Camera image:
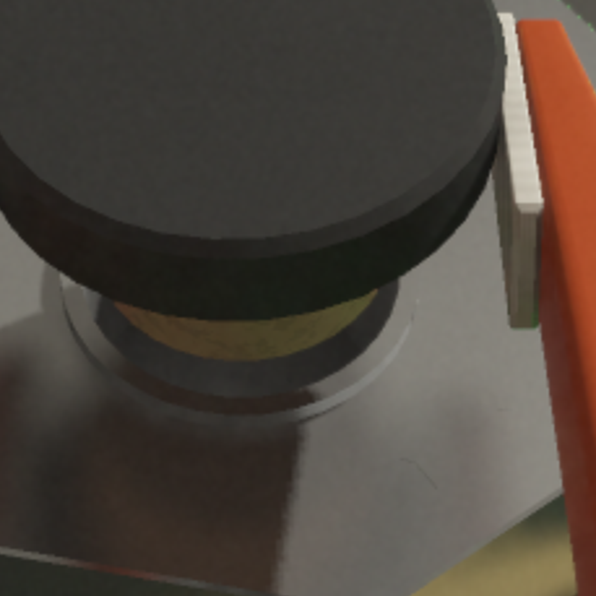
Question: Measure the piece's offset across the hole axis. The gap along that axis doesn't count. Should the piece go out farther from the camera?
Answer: Yes
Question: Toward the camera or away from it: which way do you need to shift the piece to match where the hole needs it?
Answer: Away
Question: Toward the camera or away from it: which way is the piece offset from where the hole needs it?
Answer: Toward
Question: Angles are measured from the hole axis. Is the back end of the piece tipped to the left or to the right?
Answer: left
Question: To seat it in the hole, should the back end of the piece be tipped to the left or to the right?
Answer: right
